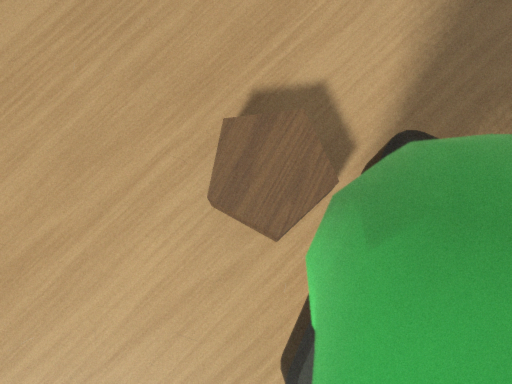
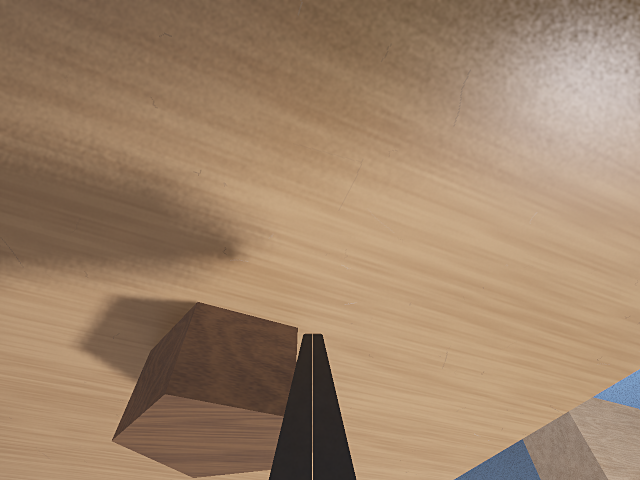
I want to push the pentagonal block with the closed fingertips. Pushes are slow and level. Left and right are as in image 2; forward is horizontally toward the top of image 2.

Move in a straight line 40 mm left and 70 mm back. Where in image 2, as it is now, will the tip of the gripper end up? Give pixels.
(223, 439)

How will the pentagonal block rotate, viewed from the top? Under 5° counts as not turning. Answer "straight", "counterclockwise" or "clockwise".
clockwise

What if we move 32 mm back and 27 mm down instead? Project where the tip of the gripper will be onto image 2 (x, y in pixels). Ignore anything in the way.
(313, 333)
